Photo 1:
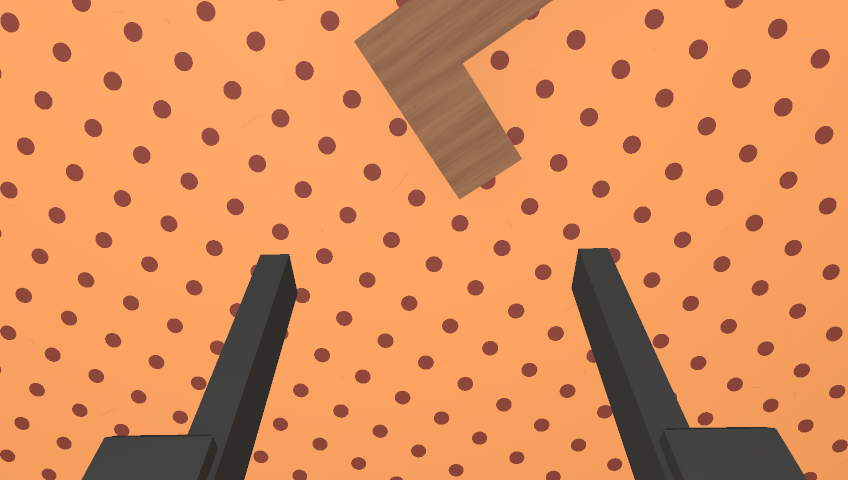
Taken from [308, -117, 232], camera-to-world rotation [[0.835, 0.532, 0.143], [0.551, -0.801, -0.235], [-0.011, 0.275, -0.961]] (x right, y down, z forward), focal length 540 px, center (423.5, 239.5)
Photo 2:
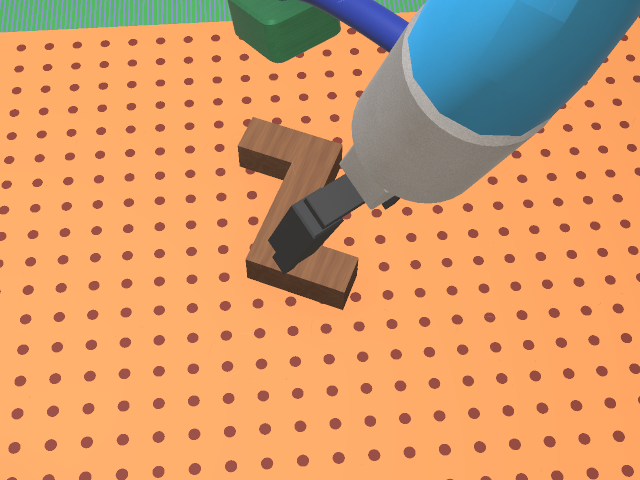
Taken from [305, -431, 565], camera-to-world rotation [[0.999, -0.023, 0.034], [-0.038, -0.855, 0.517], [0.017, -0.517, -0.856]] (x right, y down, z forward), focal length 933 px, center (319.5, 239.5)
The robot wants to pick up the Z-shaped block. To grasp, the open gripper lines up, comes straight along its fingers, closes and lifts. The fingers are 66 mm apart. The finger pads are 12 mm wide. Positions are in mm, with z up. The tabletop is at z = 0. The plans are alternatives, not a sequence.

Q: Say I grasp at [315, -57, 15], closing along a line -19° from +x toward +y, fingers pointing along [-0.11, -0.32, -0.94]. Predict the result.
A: It's held firmly, and lifts cleanly.

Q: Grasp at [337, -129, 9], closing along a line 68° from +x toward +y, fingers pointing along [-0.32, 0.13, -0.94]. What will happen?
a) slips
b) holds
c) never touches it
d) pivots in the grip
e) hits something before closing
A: b

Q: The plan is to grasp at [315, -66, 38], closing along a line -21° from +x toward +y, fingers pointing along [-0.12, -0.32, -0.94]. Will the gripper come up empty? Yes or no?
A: Yes

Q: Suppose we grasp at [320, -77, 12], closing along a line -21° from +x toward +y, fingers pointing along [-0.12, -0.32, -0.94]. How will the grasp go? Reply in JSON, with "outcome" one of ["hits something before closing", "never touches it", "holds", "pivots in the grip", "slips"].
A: {"outcome": "holds"}

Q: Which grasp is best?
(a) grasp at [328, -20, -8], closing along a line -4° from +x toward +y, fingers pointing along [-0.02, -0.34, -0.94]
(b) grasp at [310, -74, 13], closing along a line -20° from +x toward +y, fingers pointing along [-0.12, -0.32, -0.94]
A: (b)

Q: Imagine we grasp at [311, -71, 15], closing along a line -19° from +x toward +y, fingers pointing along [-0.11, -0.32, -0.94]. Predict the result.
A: It's held firmly, and lifts cleanly.

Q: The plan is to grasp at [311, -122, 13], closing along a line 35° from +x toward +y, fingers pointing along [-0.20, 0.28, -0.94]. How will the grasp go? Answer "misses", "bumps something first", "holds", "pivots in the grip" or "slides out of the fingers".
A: holds
